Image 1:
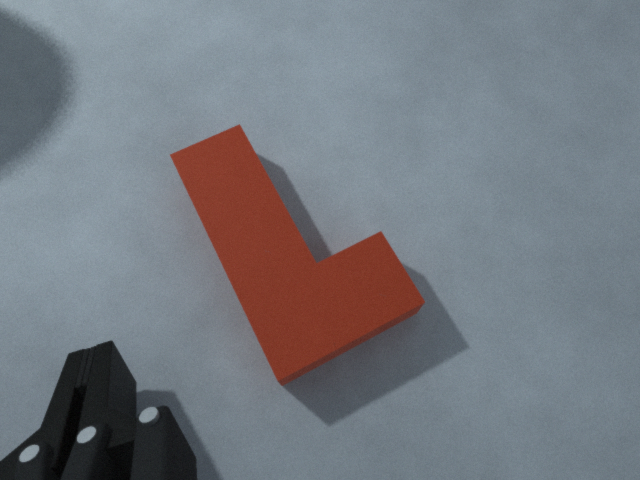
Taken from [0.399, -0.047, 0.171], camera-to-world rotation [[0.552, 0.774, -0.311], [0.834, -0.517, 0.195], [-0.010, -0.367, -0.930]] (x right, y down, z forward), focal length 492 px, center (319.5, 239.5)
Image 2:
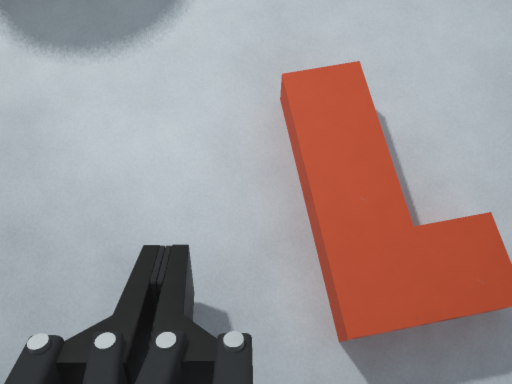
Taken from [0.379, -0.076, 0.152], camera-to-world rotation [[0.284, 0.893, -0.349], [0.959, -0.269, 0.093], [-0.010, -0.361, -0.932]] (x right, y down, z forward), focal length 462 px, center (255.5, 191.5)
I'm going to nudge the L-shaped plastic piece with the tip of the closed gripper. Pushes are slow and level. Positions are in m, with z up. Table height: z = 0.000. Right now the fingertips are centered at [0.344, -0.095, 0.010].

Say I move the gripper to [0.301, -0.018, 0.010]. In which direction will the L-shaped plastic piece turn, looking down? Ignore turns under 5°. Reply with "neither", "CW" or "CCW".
CW

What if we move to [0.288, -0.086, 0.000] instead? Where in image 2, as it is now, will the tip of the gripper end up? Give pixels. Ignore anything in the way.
[165, 127]
